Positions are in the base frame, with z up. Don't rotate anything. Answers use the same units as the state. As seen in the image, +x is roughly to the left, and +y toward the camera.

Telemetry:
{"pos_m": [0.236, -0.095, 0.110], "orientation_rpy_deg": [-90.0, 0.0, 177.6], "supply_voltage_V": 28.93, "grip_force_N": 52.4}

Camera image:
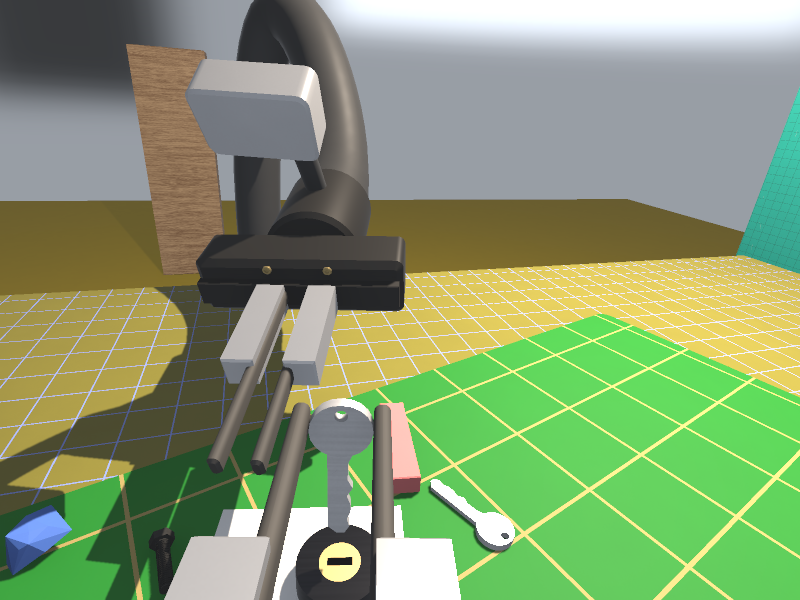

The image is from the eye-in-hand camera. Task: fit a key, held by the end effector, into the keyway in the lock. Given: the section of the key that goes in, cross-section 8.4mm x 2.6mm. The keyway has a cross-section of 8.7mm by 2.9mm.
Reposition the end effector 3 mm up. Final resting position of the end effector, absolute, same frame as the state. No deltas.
[0.236, -0.095, 0.113]
